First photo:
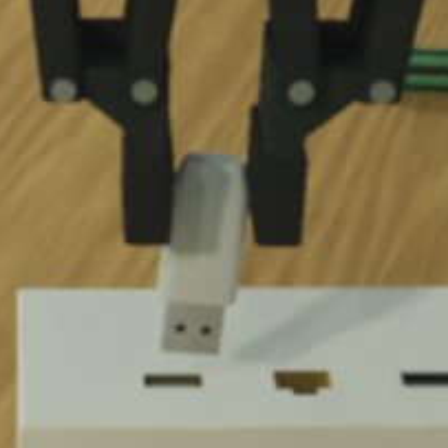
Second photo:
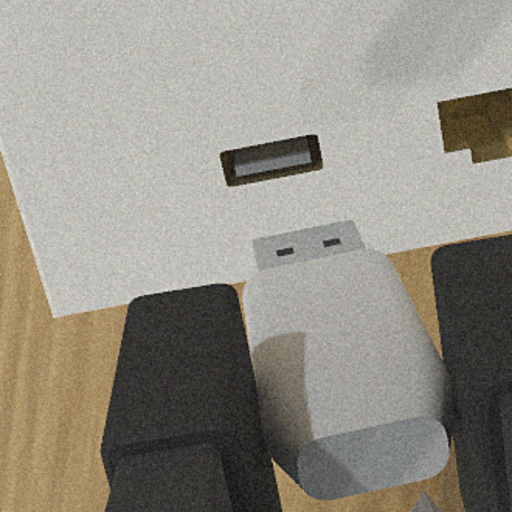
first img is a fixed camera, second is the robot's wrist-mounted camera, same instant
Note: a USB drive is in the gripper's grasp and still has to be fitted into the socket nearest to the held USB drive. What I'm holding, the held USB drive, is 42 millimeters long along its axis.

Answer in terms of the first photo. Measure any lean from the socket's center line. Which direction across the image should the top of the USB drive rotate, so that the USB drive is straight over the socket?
Left
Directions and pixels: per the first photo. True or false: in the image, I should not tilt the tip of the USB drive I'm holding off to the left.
True
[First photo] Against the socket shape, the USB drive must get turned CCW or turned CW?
CCW
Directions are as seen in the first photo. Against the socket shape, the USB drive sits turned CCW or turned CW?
CW
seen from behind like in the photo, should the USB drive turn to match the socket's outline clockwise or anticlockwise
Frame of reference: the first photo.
anticlockwise
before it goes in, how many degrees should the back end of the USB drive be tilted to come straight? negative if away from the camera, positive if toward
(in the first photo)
+6°
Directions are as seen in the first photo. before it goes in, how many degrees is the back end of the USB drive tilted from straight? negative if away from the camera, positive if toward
-6°
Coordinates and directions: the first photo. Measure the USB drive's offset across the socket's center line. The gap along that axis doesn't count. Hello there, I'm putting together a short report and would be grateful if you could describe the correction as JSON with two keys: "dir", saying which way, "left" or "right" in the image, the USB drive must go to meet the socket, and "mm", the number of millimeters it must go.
{"dir": "left", "mm": 3.0}
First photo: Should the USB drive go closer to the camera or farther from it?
Farther
